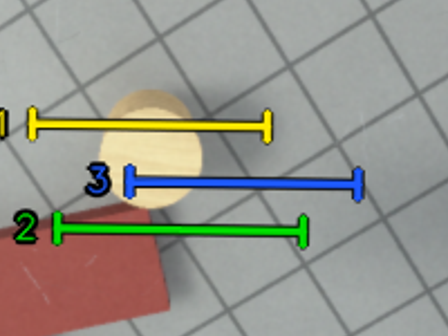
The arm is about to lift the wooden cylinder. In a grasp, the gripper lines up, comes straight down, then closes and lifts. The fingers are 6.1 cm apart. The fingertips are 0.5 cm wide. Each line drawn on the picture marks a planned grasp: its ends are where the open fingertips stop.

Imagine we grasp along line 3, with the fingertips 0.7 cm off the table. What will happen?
A finger hits the wooden cylinder on the way in.
